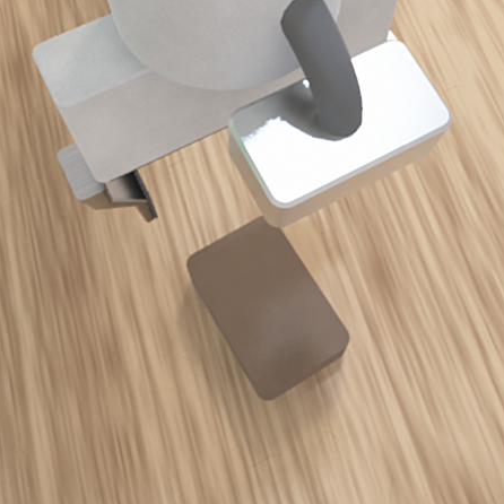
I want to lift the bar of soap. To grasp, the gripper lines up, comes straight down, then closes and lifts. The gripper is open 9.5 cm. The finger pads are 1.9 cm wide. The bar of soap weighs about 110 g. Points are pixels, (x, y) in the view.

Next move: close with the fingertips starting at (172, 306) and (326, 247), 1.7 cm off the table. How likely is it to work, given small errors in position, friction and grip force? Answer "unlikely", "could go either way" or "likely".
likely
